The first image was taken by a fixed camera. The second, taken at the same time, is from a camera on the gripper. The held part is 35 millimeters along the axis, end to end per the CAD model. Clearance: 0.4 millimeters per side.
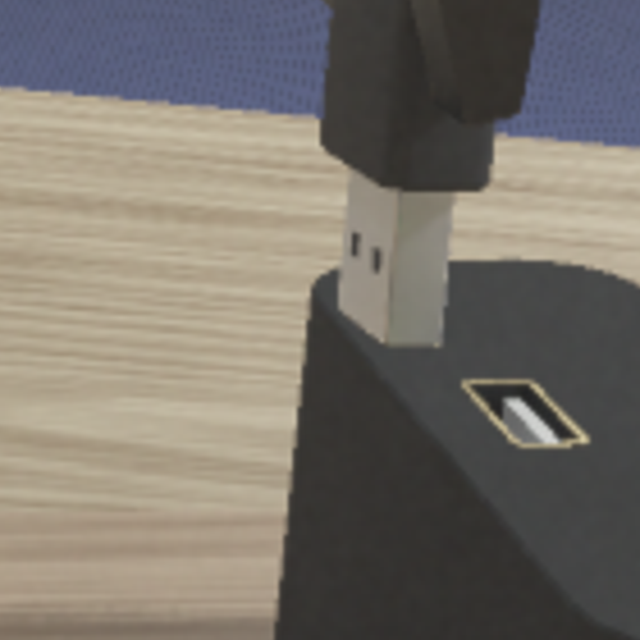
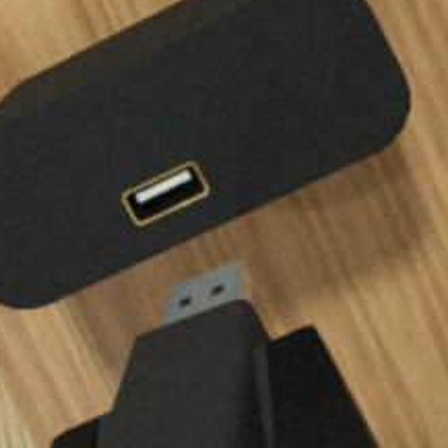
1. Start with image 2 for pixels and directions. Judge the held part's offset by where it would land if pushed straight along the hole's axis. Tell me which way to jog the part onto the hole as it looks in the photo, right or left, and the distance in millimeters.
Left, 9 millimeters
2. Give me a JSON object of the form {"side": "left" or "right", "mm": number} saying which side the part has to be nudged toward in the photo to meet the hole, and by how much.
{"side": "left", "mm": 9}
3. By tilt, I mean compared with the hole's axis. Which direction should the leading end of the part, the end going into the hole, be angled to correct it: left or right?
left
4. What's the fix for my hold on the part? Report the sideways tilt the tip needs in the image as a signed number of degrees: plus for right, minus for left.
-6°
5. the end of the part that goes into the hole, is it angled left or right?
right
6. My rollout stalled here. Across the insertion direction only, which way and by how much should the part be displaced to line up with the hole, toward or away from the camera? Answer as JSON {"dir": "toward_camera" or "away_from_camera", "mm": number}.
{"dir": "toward_camera", "mm": 9}
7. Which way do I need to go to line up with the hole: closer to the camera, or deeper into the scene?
Closer to the camera.
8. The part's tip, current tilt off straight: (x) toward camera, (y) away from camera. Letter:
x
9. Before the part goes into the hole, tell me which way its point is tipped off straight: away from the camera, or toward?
Toward
